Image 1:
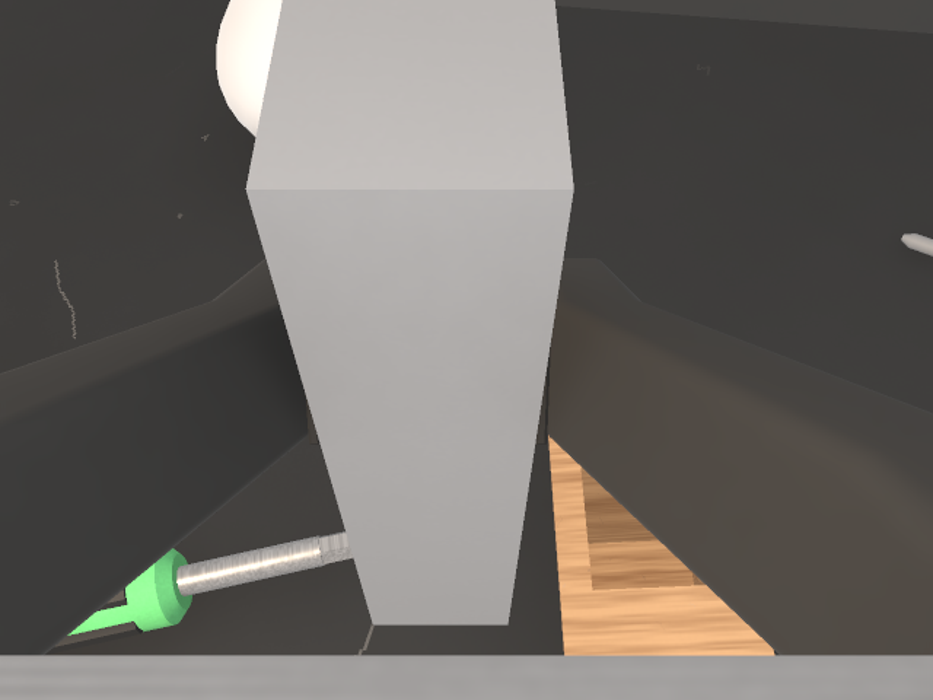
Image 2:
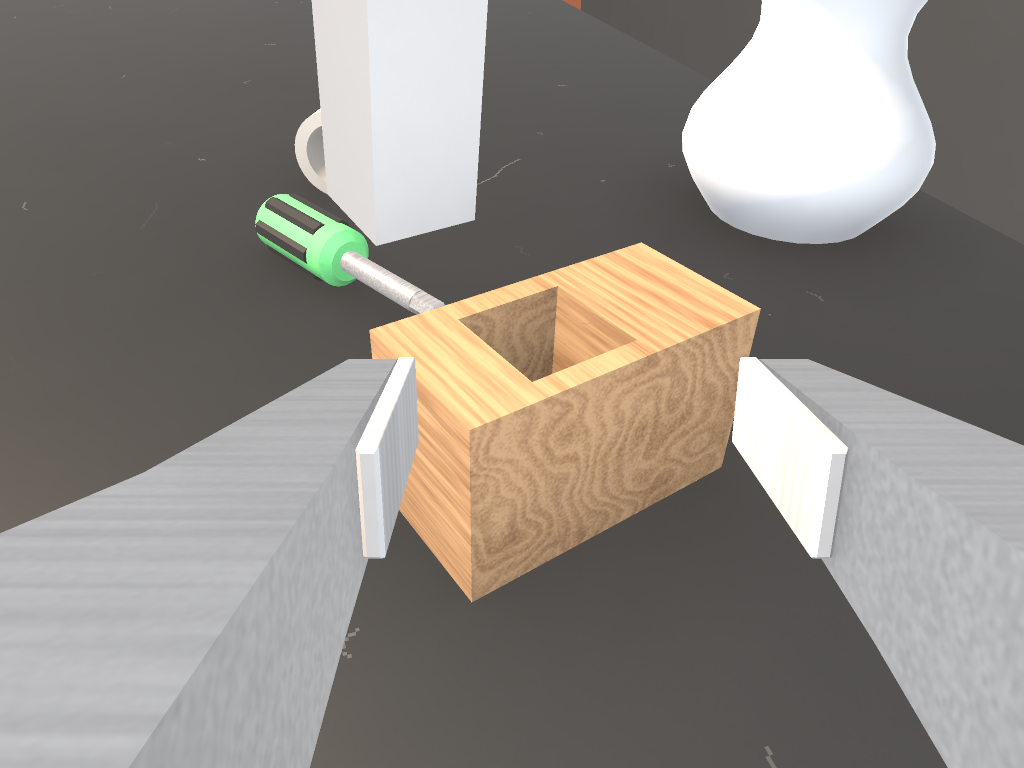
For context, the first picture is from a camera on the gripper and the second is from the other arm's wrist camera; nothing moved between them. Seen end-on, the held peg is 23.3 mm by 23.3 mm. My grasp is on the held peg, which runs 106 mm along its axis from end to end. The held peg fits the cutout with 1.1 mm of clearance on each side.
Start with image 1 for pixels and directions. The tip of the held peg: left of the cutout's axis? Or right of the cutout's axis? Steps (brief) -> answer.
Leading end at [441, 559], cutout at [652, 522]
Gap along the axis ≈ 13.7 mm
Pushed straight in, it lands at [450, 584]
Its miss has a component of 205.5 px left
Scale that way ≈ 5.16 px/mm
Offset = 205.5 / 5.16 = 39.8 mm
Answer: left
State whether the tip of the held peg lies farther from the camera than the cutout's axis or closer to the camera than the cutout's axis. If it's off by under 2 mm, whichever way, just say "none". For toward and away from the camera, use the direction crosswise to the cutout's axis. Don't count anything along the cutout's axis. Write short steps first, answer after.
Image 1: leading end at [441, 559], cutout at [652, 522]
Image 2: leading end at [400, 207], cutout at [546, 329]
Let g be the gap along the axis, d the offset away from image 1's camera, and s the offset to the right in image 1
s ≈ -39.8 mm
In image 1 it looks -14.2 mm out along the axis: 0.39 g + 0.88 d + 0.27 s = -14.2
In image 2 it looks 24.7 mm out along the axis: 0.85 g + 0.34 d - 0.41 s = 24.7
Solving: g = 13.9 mm, d = -10.1 mm
Answer: closer
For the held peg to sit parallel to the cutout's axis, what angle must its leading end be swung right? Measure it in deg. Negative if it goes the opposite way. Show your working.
Leading end at [441, 559]
50 mm back along its center line: [433, 424]
If it were straight, that would be at [390, 425]
The difference has a component of 42.7 px right
At about 7.49 px/mm, that's 42.7 / 7.49 = 5.7 mm
Its tail end leans asin(5.7 / 50) = 7° that way, so its leading end points left
Answer: +7
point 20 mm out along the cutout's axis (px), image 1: [659, 478]
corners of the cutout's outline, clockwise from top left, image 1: [580, 467], [707, 460], [730, 584], [592, 590]
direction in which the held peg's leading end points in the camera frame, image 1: [0.00, 0.56, 0.83]
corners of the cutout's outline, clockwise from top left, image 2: [457, 319], [557, 285], [637, 339], [532, 382]
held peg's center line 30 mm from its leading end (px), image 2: [398, 65]
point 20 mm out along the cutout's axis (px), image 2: [551, 237]
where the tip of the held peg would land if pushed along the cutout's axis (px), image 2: [404, 263]
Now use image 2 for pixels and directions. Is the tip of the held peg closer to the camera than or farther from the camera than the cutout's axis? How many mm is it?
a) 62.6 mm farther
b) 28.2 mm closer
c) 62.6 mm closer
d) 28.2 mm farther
d
